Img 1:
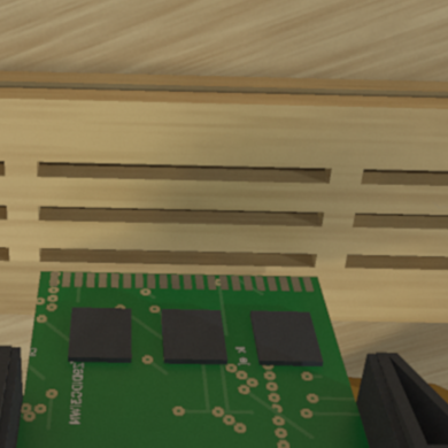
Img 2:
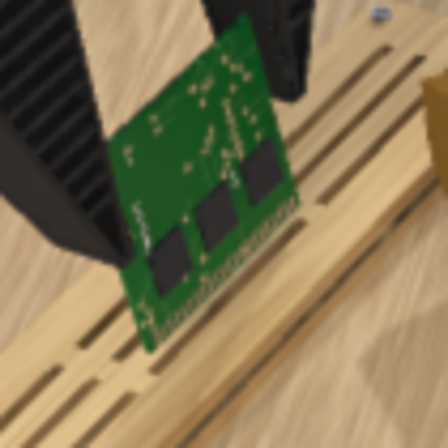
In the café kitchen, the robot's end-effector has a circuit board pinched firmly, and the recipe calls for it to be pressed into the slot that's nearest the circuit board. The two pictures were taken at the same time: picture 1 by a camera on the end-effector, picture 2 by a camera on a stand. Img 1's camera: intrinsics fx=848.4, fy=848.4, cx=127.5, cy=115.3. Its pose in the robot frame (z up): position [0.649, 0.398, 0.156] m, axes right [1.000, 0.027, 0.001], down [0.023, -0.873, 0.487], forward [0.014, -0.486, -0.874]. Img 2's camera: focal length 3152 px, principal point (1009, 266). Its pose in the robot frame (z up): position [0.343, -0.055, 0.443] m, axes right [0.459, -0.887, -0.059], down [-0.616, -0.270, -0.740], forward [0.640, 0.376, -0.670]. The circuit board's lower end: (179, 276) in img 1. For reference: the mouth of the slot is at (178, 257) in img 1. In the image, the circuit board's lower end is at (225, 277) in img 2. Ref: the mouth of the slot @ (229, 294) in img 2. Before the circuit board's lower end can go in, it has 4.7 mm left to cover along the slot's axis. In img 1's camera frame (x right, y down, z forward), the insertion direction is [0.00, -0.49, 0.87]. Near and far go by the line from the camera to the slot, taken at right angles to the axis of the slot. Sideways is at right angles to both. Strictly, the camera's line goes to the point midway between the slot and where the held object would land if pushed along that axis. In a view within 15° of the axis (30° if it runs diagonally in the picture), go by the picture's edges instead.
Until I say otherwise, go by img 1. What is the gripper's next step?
It's lined up and straight, so guide it straight in.
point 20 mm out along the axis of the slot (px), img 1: (185, 341)
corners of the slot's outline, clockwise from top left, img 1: (39, 247), (317, 253), (315, 267), (39, 261)
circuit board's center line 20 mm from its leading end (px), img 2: (201, 199)
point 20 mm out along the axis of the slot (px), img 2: (205, 217)
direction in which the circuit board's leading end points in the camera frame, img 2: [0.06, 0.74, 0.67]
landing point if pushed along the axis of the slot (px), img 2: (230, 295)
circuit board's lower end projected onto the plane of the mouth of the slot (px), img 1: (177, 259)
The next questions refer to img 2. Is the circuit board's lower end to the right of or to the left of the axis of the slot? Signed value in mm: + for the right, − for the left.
0
